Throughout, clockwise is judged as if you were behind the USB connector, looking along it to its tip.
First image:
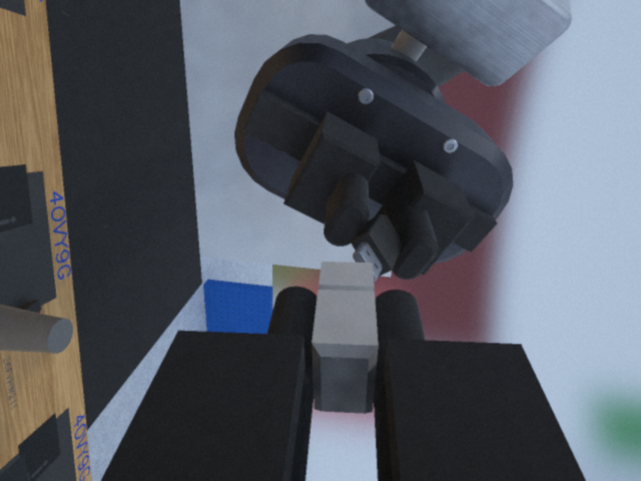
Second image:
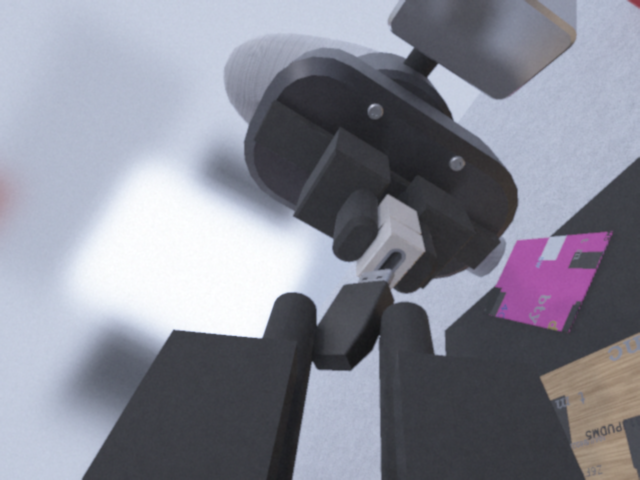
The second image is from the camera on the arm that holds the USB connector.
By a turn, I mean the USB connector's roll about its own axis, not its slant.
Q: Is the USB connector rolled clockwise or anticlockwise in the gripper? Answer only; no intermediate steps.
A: Anticlockwise
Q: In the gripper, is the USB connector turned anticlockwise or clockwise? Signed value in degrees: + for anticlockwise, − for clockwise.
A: 25.1
